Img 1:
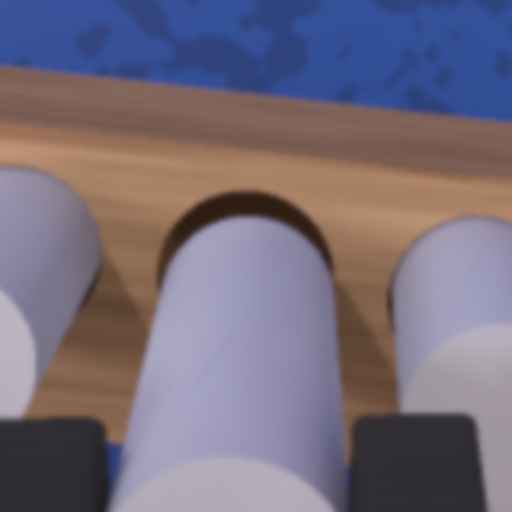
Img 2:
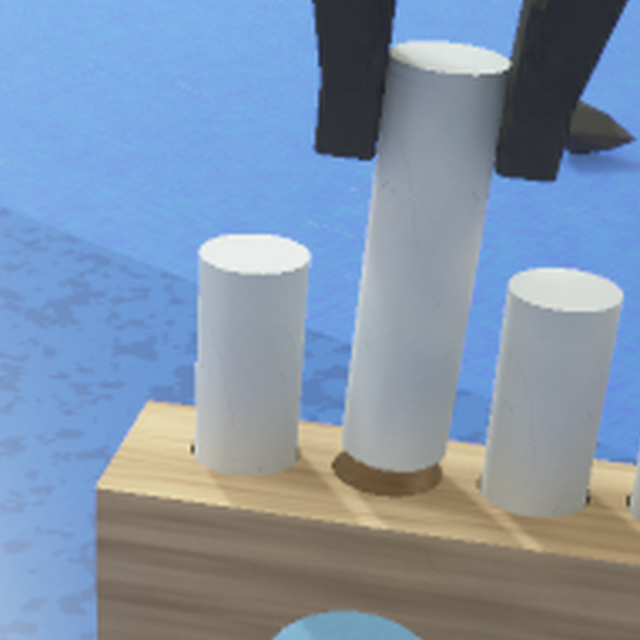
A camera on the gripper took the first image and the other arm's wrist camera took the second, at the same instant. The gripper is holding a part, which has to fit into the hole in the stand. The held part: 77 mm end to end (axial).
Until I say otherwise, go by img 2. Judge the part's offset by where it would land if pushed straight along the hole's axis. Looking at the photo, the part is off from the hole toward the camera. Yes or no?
Yes

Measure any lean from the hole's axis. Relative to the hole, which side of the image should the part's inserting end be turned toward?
Right

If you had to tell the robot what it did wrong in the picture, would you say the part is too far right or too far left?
I'd say it's too far right.

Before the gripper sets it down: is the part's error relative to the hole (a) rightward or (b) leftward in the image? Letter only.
a
